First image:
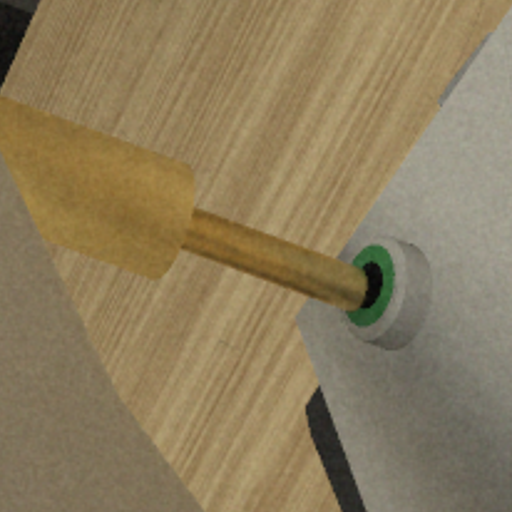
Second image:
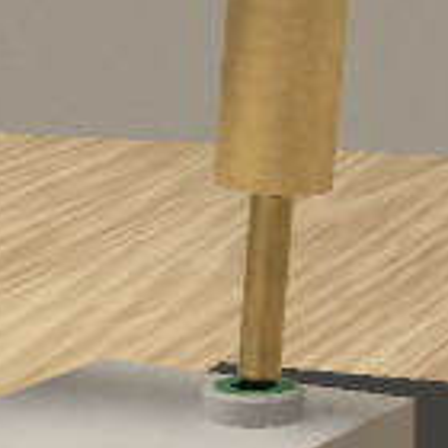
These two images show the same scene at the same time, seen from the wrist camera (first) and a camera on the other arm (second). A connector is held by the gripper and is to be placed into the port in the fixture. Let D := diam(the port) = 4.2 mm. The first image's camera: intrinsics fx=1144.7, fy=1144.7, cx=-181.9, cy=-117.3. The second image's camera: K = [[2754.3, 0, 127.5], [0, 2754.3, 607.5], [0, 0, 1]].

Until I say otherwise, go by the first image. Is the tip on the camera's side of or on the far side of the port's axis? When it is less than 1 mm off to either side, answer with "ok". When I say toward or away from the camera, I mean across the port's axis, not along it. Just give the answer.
ok

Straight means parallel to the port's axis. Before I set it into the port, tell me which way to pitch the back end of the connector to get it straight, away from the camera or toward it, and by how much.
Toward the camera by 4°

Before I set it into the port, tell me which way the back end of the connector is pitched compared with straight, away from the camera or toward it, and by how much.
Away from the camera by 4°

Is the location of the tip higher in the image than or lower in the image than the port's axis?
lower

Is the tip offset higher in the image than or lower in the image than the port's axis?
lower
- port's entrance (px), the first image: [368, 285]
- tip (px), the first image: [360, 292]
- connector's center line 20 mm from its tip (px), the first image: [147, 213]
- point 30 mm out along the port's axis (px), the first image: [54, 166]
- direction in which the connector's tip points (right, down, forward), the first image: [0.94, 0.34, -0.04]
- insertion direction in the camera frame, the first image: [0.93, 0.36, 0.02]
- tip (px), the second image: [258, 381]
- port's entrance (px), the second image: [253, 385]
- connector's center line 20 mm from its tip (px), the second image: [274, 163]
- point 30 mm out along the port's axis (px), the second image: [255, 54]
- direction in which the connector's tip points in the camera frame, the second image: [-0.06, 0.95, 0.30]
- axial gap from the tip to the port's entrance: 0.2 mm
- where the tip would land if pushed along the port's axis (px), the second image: [258, 383]
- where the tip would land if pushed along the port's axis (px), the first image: [363, 293]
